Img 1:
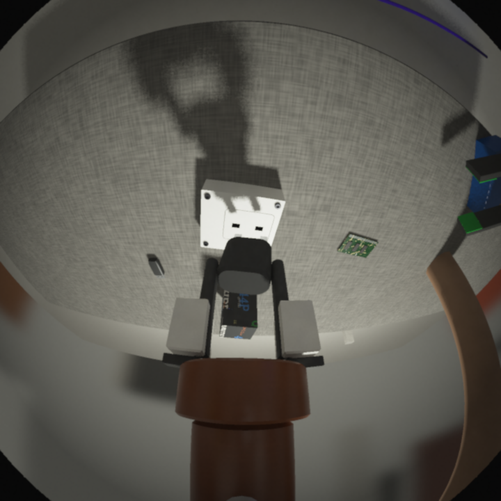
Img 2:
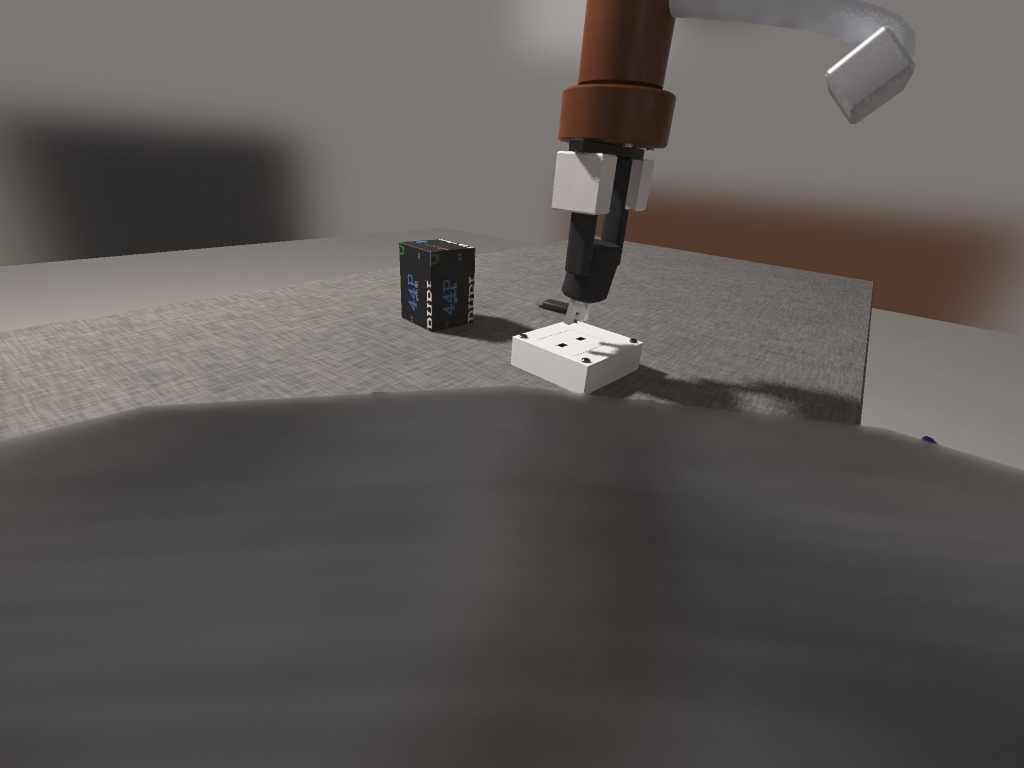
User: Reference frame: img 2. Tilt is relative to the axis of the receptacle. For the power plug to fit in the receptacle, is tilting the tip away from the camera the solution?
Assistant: Yes
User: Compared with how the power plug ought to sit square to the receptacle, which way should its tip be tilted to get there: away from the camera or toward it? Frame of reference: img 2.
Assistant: Away from the camera
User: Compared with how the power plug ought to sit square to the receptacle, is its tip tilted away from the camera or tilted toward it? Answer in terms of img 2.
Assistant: Toward it
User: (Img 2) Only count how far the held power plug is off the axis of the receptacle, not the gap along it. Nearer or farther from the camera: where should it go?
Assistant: farther
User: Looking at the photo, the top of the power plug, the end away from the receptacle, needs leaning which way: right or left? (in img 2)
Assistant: left
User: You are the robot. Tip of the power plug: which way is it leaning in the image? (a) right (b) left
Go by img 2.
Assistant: b
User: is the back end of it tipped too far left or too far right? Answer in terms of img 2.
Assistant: right
